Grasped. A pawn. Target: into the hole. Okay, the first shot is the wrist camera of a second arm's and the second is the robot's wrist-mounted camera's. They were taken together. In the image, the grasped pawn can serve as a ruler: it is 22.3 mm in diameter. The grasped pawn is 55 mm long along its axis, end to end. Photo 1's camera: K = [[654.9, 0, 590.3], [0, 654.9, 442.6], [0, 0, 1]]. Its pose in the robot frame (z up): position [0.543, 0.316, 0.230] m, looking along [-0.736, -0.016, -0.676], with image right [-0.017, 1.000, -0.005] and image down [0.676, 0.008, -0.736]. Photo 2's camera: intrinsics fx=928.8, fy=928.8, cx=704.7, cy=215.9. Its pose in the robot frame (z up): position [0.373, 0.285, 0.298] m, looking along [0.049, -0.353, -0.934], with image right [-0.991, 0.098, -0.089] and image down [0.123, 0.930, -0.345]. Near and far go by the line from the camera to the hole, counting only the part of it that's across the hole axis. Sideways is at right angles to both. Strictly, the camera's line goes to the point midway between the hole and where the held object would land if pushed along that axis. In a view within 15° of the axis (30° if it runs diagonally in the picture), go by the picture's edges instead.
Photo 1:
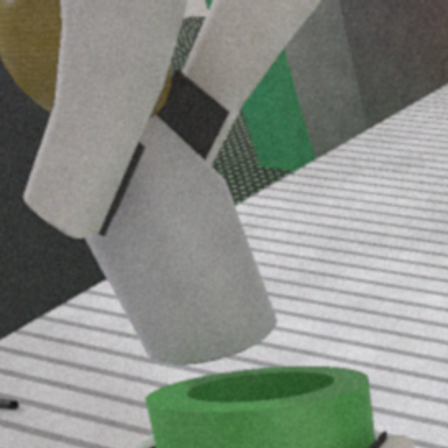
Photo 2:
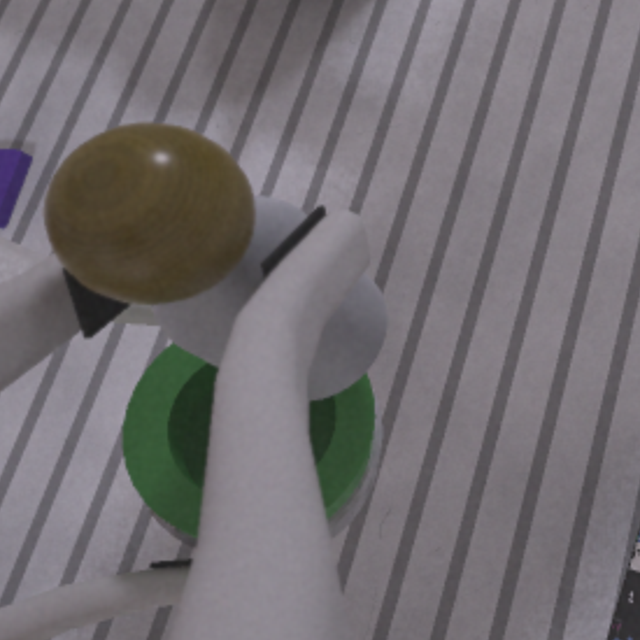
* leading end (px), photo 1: x=214, y=335
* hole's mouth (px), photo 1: x=263, y=385
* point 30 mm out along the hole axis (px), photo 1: x=233, y=203
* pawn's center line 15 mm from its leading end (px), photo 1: x=179, y=256
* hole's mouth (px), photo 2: x=254, y=420
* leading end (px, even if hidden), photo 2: x=316, y=330
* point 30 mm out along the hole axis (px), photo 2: x=231, y=377
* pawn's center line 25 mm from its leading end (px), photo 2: x=240, y=275
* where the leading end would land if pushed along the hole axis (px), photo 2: x=317, y=342
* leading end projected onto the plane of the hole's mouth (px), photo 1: x=221, y=375
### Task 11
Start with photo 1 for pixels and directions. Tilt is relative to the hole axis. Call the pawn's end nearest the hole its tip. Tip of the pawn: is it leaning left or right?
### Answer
Right.
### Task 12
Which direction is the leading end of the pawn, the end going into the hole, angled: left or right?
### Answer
right
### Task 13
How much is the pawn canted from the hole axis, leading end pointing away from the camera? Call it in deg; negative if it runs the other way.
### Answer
16
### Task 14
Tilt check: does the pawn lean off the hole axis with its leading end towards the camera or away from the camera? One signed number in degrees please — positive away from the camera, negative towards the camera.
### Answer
16
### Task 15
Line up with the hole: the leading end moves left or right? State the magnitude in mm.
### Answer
right, 6 mm
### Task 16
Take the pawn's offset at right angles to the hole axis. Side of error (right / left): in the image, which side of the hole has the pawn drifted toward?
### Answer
Left
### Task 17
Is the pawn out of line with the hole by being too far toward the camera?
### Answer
No
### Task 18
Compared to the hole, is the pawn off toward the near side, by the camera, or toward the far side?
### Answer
Toward the far side, 13 mm.
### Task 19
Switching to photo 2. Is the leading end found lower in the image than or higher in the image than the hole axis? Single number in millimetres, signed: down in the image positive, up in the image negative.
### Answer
-13
